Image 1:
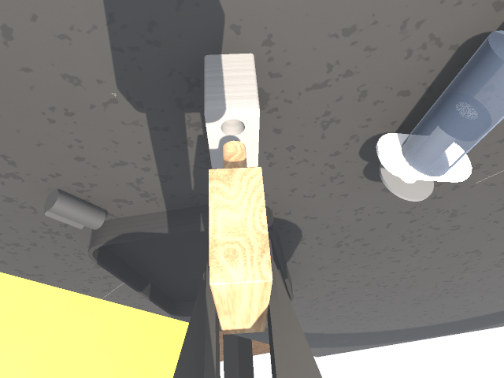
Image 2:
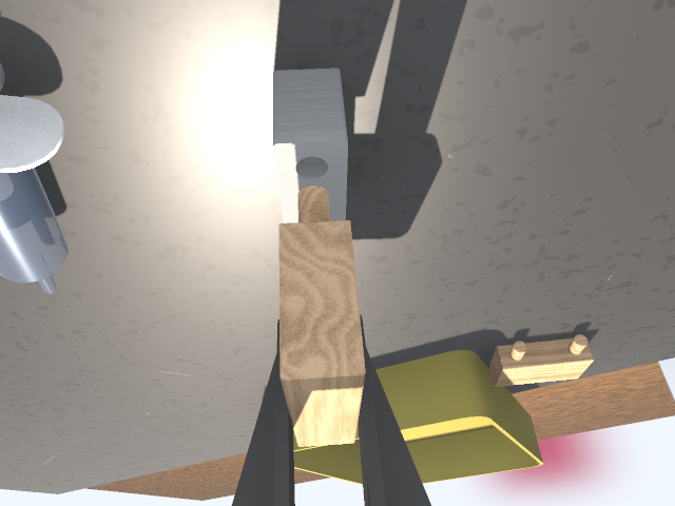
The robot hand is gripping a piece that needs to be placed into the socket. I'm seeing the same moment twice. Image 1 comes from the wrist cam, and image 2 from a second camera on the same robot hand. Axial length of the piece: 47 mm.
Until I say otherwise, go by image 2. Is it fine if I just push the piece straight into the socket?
Yes. It's lined up and straight, so push it straight in.

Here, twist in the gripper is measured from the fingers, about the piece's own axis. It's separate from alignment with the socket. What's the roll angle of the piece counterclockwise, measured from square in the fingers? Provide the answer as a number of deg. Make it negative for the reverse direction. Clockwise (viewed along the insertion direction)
0
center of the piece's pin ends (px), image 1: (235, 176)
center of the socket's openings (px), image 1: (234, 158)
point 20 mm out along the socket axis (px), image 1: (237, 206)
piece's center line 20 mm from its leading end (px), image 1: (238, 227)
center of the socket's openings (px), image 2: (314, 210)
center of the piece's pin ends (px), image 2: (315, 234)
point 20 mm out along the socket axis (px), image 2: (317, 274)
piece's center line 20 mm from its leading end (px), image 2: (319, 302)
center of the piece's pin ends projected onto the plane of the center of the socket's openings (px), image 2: (314, 210)
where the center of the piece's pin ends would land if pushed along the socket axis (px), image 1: (234, 158)
